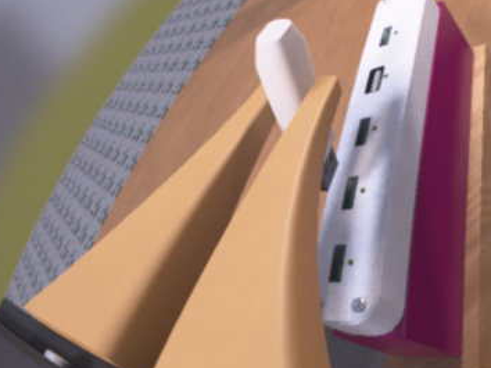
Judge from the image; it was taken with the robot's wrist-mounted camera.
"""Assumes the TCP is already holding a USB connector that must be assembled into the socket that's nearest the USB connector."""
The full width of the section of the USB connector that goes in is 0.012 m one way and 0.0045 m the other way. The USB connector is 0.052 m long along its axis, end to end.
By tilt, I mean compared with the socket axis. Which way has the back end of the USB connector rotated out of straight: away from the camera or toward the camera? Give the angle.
Toward the camera, 9.0°
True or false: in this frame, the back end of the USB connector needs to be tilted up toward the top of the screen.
False
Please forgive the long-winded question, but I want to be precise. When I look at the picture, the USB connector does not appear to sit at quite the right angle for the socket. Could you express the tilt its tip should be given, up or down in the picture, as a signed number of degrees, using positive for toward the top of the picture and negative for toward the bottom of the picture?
+20.0°
